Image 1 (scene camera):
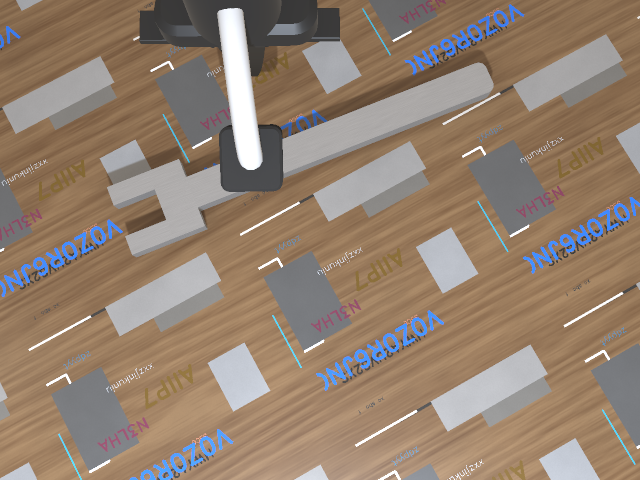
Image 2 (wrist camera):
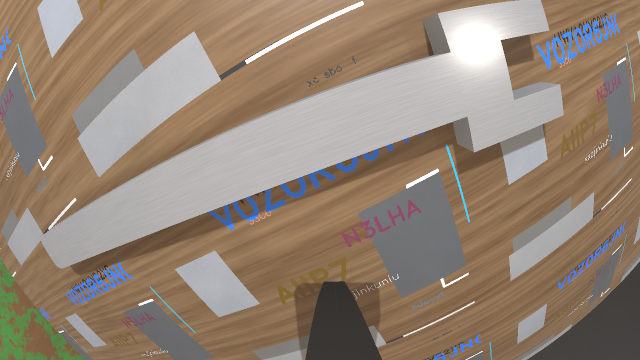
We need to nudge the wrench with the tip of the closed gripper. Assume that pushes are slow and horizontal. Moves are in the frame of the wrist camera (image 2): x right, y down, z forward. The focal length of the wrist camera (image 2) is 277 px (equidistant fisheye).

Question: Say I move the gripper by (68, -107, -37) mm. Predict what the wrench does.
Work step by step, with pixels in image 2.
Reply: The push goes from (333, 287) to (502, 41).
In image 2, it goes mostly up.
The center of mass is at (261, 152).
The push's line passes right of the center of mass.
Pushing up, right of the center of mass, turns it counterclockwise.
Answer: It slides, and turns counterclockwise by about 15° (seen from above).

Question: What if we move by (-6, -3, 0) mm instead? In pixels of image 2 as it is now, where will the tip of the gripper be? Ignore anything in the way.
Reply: (321, 282)

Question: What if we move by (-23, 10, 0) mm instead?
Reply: (286, 305)
